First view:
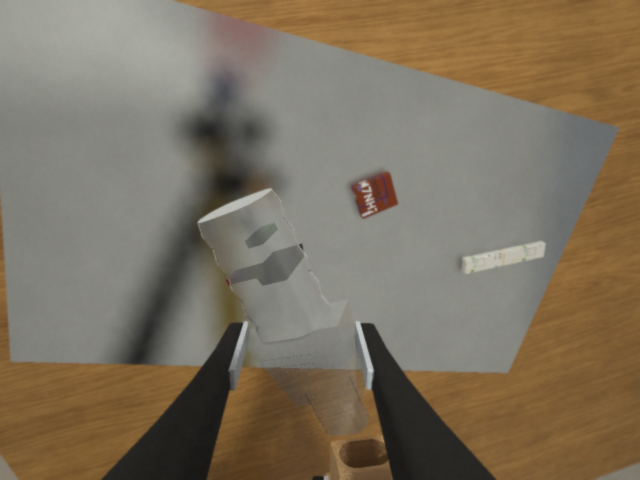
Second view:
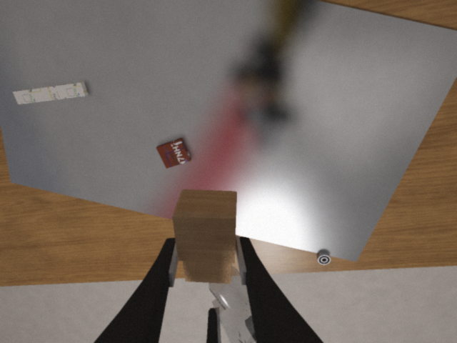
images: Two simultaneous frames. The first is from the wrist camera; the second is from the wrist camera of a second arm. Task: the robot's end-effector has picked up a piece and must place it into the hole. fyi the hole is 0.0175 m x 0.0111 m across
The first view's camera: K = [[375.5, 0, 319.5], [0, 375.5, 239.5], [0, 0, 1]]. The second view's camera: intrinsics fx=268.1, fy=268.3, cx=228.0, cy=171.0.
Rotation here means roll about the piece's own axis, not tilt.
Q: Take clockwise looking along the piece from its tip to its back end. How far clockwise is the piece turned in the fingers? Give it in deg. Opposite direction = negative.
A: -21.8

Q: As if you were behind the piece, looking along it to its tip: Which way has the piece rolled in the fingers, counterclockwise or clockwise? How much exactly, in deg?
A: Clockwise, 21.8°
